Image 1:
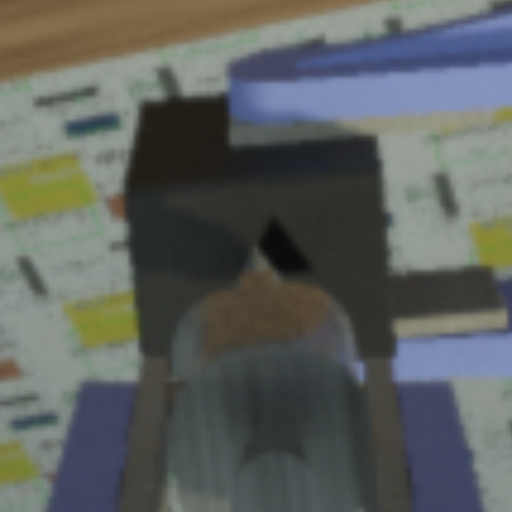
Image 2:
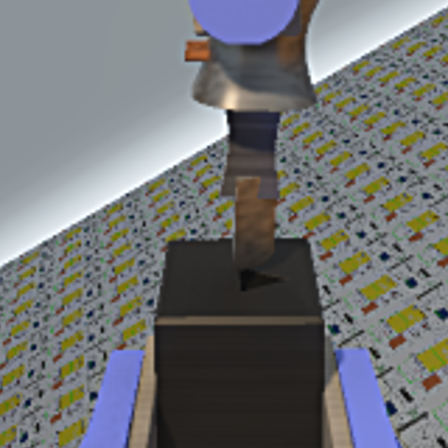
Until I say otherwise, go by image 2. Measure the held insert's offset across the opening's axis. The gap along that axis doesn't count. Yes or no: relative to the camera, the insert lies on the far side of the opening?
Yes

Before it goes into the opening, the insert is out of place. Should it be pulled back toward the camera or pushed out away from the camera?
Pulled back

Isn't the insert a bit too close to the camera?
No

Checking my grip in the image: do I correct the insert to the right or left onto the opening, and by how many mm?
Right, 1.4 mm

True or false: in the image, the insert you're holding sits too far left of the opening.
True

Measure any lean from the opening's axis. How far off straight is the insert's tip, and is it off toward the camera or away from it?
2°, away from the camera

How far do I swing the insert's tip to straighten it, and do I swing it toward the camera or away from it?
2°, toward the camera

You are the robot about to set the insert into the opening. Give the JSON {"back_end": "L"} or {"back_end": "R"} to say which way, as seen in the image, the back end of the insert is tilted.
{"back_end": "R"}
